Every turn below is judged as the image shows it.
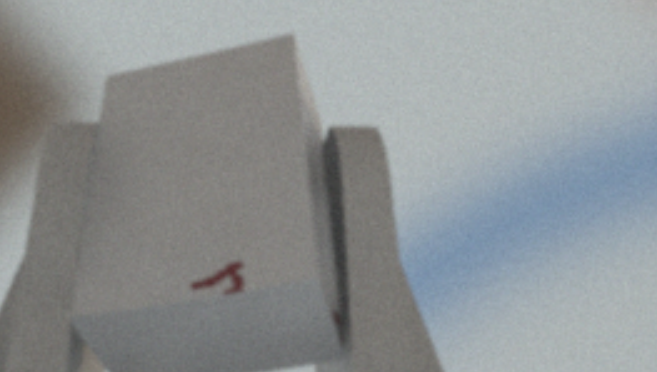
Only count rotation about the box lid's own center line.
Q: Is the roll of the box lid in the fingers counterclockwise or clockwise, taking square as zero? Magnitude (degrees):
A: 18° counterclockwise
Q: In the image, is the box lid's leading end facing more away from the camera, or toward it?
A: Away
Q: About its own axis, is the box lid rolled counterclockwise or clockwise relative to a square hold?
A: Counterclockwise
